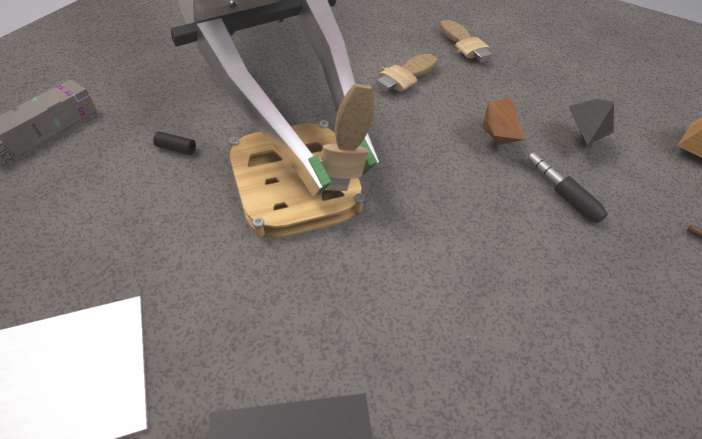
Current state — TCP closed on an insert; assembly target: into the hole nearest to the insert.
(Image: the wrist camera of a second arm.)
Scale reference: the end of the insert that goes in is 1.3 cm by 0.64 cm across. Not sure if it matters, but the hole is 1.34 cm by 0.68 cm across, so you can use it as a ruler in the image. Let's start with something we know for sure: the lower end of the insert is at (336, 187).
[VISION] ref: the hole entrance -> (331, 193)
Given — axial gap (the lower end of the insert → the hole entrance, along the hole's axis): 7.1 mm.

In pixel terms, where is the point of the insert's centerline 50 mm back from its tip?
(356, 111)
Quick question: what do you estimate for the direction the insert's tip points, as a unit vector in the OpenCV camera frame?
[-0.23, 0.75, 0.62]
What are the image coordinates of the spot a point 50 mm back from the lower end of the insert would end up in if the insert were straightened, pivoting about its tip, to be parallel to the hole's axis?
(339, 121)
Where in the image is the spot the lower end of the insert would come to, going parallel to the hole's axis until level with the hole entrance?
(335, 195)
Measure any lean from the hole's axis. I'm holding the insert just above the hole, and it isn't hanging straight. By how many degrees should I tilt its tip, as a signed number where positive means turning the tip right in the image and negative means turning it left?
10°
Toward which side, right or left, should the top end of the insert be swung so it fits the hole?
left
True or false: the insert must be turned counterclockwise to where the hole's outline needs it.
True
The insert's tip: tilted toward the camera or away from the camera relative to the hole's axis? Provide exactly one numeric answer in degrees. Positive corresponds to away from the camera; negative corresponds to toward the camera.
-13
